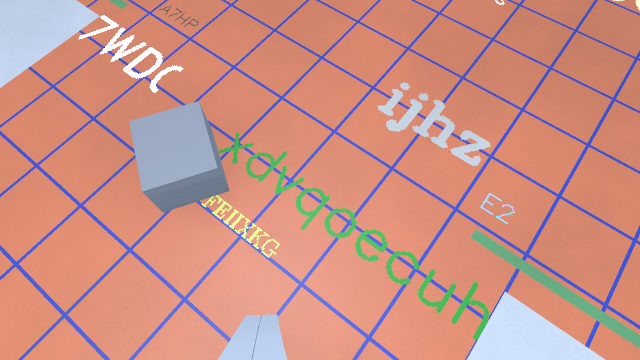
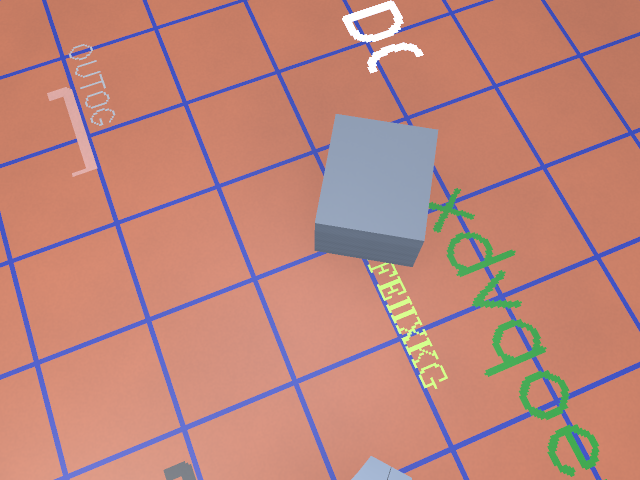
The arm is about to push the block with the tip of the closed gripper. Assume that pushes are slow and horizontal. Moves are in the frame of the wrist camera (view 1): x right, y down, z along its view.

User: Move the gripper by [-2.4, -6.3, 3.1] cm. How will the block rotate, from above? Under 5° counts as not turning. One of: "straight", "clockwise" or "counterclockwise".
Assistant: counterclockwise
